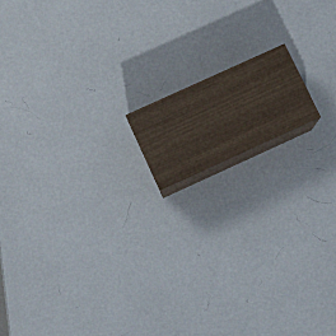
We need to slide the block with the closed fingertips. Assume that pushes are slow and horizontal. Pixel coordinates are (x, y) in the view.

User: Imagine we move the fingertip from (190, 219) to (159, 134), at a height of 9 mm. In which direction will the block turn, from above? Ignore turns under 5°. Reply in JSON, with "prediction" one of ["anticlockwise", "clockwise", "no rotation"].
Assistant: {"prediction": "clockwise"}
